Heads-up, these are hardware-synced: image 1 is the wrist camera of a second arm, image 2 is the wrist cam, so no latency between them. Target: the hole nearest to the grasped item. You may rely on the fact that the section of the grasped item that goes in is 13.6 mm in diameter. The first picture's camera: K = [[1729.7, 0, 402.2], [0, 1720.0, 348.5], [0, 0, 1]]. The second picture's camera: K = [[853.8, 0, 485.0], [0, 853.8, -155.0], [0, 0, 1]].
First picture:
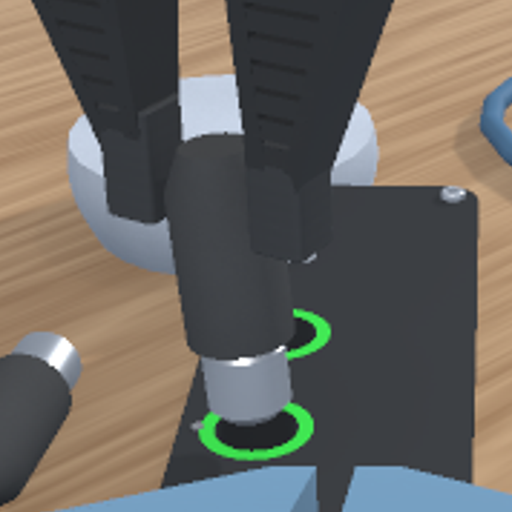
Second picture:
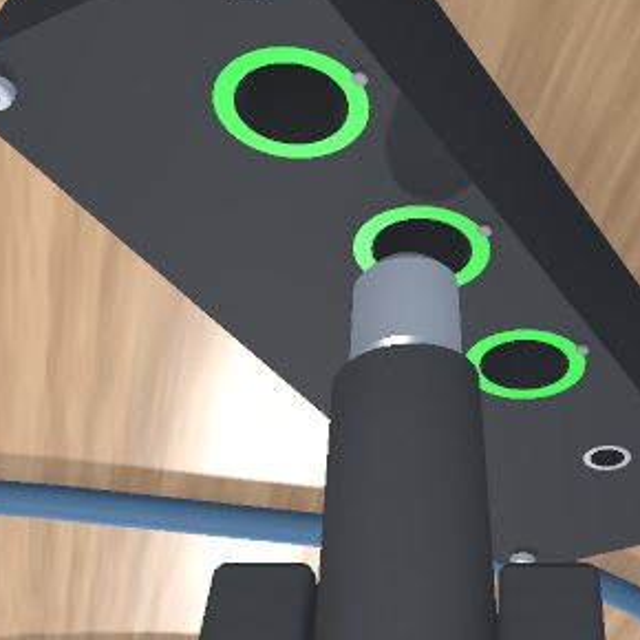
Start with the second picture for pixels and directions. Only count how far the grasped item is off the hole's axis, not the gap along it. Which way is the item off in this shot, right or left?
It's off to the left.
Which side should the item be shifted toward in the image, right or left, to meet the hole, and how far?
Right, 1.9 mm
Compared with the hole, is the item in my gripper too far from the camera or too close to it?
It's too close to the camera.
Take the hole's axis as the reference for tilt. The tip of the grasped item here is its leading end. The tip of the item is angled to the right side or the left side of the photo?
It is angled to the left side.
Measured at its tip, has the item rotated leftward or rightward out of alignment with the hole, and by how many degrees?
Leftward, 5°
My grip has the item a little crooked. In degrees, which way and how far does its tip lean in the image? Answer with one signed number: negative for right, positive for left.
5°
